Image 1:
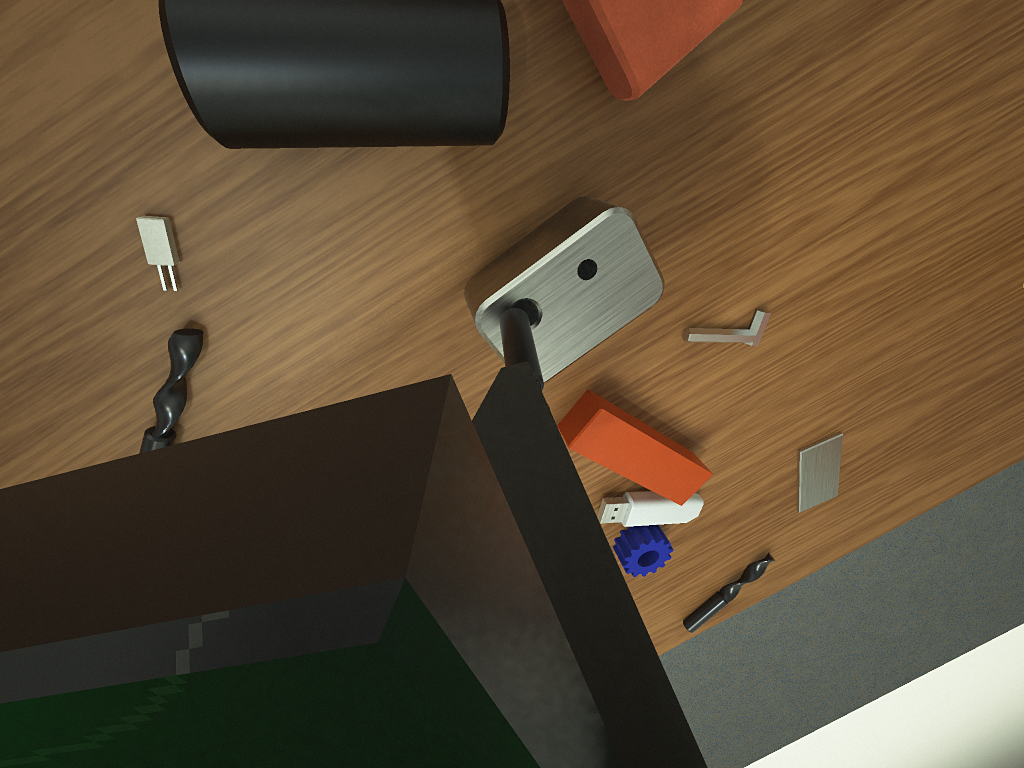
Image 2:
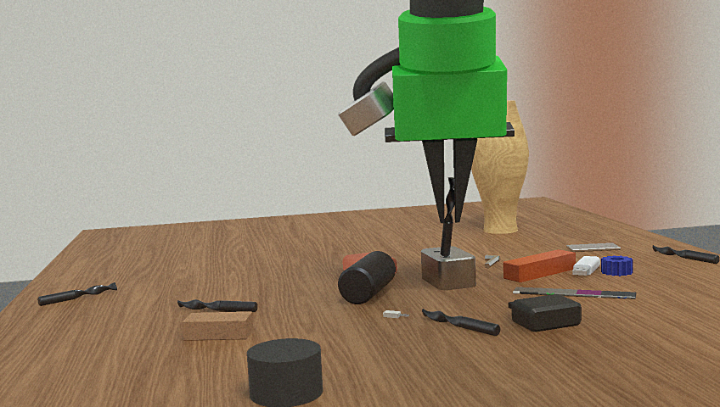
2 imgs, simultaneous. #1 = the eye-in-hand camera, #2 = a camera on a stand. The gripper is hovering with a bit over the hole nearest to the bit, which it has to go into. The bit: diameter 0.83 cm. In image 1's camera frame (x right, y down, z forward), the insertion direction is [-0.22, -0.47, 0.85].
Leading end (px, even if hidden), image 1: (513, 319)
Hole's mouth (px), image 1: (525, 315)
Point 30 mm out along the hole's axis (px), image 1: (557, 361)
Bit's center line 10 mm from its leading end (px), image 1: (517, 338)
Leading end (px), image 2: (444, 255)
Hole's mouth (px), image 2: (445, 256)
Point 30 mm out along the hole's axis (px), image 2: (444, 221)
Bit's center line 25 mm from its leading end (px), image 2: (447, 227)
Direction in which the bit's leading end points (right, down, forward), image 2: [-0.06, 0.95, 0.31]
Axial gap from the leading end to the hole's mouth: 1.9 mm
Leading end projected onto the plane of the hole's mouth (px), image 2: (444, 257)
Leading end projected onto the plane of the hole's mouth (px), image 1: (512, 317)
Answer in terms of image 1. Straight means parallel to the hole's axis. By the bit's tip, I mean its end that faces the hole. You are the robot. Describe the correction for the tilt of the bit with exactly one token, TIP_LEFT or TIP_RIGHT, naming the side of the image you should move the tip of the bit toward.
TIP_LEFT
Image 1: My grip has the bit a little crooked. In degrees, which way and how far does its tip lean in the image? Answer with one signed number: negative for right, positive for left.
-7°
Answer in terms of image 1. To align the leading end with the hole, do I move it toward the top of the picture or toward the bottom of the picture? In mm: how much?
Up, 0.2 mm
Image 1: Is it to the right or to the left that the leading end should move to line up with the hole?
Right
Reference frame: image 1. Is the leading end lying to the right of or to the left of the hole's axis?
Left
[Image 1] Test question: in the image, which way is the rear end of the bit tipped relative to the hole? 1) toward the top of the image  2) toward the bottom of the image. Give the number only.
2
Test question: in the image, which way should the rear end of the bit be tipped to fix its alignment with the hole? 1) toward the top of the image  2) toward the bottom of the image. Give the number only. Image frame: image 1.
1
